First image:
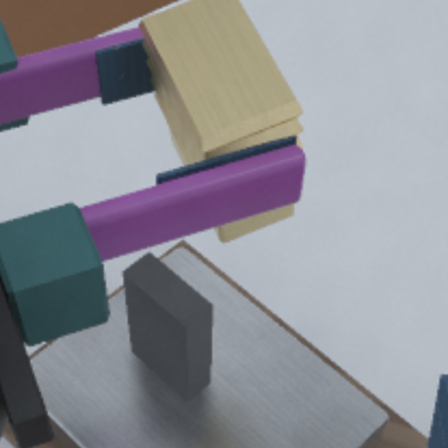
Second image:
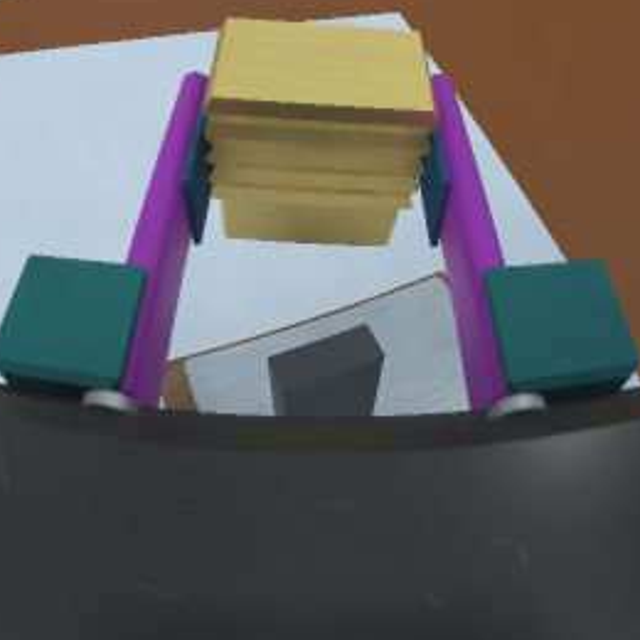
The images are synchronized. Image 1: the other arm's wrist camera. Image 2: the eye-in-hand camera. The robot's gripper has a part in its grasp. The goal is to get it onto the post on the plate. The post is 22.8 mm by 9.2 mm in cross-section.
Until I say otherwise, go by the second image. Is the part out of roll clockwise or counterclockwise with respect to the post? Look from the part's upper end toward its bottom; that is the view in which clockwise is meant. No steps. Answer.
Clockwise
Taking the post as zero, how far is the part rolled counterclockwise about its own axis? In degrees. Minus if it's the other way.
-23
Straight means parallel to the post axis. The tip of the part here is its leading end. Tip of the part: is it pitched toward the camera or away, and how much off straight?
Away, 8°
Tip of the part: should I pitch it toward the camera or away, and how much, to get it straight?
Toward, 8°
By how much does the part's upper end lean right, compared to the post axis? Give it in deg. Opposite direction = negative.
+4
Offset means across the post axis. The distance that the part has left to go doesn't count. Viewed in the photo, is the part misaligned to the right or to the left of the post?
Left
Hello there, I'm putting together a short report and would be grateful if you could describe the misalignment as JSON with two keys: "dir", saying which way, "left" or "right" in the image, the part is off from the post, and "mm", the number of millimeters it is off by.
{"dir": "left", "mm": 4.2}
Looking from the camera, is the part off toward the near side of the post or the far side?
Far side
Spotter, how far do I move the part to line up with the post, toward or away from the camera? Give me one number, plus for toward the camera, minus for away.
+17.5 mm
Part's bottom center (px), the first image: (231, 176)
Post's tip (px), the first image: (167, 288)
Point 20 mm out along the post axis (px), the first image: (164, 235)
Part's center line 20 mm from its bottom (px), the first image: (224, 117)
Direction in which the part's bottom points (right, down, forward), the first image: [0.12, 0.41, 0.90]
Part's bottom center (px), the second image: (307, 206)
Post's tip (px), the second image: (326, 357)
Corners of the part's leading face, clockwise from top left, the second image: (231, 166), (383, 175), (389, 247), (221, 238)
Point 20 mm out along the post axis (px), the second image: (328, 304)
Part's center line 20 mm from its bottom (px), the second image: (315, 137)
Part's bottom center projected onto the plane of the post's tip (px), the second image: (307, 290)
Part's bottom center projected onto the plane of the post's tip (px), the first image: (227, 254)
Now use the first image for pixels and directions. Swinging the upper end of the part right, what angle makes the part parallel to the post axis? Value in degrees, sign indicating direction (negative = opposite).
+6
